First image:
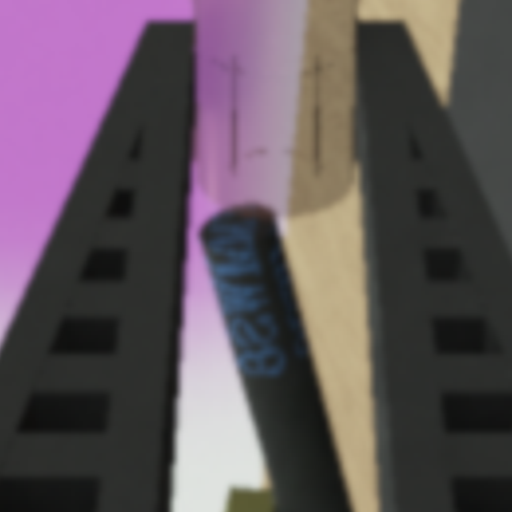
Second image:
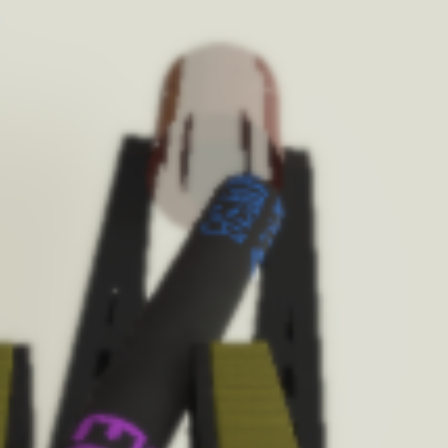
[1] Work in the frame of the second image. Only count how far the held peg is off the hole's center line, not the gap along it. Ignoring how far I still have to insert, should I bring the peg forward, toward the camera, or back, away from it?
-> I should bring it forward.

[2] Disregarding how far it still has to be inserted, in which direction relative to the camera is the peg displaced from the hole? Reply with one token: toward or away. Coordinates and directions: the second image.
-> away

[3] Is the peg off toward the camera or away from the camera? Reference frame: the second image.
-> away from the camera

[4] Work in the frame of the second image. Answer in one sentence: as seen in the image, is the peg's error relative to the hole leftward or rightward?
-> Its error is rightward.

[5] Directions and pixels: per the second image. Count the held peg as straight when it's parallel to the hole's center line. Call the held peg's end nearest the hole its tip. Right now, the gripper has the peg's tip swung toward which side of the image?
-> Right

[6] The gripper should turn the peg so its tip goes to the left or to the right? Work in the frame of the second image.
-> So the tip goes to the left.
